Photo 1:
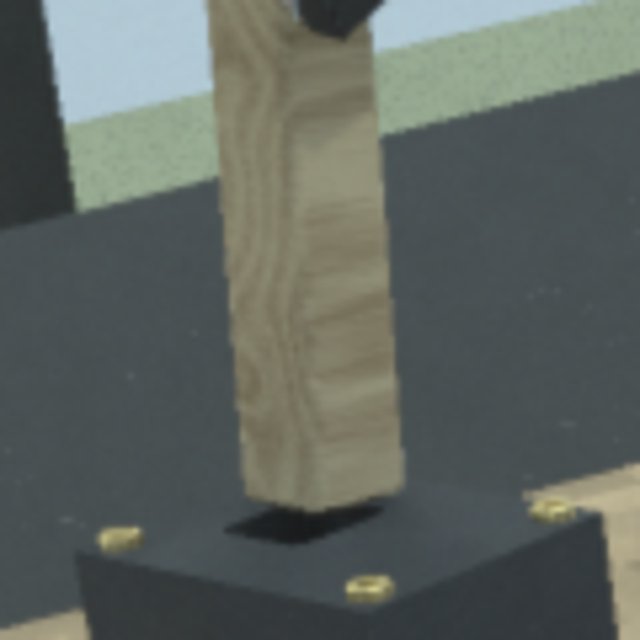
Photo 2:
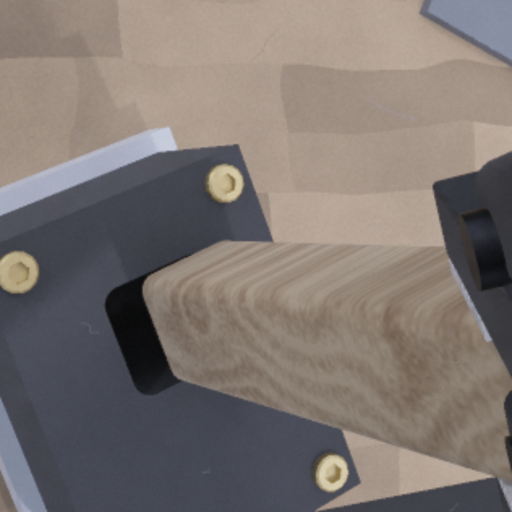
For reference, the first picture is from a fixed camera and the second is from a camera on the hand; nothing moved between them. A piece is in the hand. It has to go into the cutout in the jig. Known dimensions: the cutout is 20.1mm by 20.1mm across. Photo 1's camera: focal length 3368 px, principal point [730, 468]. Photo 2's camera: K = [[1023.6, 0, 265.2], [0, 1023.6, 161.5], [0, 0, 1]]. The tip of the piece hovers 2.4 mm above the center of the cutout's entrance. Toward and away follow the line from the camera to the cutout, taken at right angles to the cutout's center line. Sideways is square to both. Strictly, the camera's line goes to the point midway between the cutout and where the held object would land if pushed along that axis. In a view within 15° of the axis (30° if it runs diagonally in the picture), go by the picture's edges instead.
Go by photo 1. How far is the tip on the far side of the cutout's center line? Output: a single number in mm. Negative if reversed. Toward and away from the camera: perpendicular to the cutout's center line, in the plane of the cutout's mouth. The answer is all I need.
+4.0
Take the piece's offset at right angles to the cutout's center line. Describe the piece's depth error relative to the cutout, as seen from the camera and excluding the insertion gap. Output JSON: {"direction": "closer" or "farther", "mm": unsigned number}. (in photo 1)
{"direction": "farther", "mm": 4.0}
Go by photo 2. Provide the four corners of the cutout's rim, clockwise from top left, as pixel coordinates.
[99, 294], [202, 248], [240, 351], [140, 402]
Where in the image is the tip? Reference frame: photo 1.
[325, 495]
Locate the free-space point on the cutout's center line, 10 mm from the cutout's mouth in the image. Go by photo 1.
[294, 460]
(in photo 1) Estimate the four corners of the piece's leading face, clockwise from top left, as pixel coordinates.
[246, 500], [329, 477], [404, 490], [320, 513]
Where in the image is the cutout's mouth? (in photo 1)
[303, 520]
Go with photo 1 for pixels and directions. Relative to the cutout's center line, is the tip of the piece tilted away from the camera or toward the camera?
Toward
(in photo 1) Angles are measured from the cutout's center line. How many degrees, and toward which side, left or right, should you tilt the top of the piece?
4 degrees, left
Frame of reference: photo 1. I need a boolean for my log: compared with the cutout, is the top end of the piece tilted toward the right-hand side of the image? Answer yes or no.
yes
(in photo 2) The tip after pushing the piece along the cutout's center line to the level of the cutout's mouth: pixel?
[198, 307]
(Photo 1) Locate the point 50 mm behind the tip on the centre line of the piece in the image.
[301, 185]
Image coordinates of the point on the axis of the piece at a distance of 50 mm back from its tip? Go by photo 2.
[370, 335]
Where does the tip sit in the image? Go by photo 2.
[203, 309]
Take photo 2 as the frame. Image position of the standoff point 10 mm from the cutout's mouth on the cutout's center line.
[192, 331]
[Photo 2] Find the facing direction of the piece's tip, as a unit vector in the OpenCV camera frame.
[-0.49, 0.05, 0.87]
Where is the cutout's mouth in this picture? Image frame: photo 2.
[172, 323]
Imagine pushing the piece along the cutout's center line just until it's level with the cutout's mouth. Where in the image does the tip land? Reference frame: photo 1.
[327, 509]
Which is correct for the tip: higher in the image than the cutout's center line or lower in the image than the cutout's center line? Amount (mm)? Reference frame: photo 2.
Higher, 4.1 mm
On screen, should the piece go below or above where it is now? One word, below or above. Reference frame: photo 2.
below
